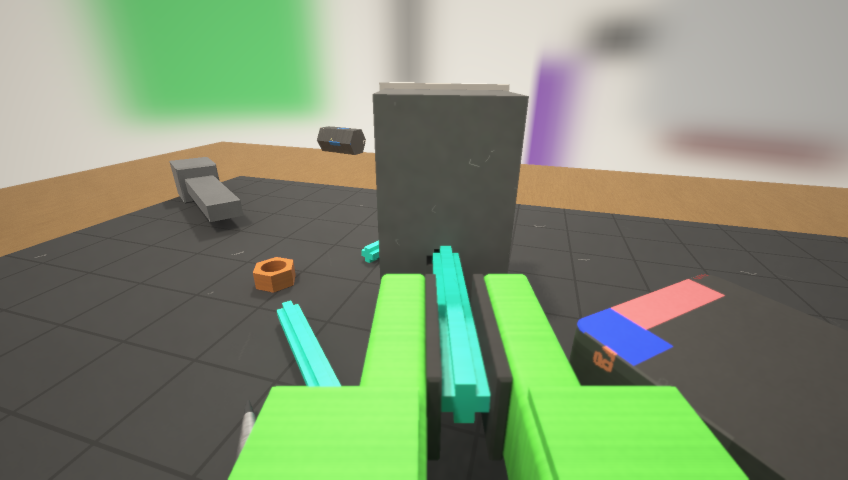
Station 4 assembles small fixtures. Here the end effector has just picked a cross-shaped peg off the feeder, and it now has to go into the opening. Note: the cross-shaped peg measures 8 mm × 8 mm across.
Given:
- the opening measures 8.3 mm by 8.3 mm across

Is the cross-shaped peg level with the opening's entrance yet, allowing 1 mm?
Yes
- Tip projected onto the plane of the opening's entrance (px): (445, 257)
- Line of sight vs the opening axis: 28°
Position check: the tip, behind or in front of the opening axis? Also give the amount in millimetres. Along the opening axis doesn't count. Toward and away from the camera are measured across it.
1.1 mm in front
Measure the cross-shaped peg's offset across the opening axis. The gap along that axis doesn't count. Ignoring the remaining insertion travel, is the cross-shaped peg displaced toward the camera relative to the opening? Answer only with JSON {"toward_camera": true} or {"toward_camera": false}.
{"toward_camera": true}
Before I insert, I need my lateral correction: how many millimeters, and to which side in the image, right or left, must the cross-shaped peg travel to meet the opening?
2.0 mm, left
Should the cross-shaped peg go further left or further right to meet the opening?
left
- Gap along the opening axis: 0.5 mm
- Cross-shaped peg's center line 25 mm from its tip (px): (450, 296)
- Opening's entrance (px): (439, 260)
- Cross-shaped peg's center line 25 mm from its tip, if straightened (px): (450, 302)
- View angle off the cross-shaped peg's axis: 23°
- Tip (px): (445, 257)
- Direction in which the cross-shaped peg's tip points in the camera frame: [0.00, -0.34, 0.94]
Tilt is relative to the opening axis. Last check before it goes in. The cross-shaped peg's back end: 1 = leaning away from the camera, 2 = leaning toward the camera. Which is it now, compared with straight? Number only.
2
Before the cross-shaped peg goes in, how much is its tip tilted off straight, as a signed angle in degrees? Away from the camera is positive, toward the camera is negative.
+4°
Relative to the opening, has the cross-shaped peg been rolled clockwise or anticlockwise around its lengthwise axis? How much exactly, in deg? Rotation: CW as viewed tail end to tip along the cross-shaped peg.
1° anticlockwise
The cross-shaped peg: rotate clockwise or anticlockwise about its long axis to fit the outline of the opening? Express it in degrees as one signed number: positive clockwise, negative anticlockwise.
1
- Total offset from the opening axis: 2.3 mm
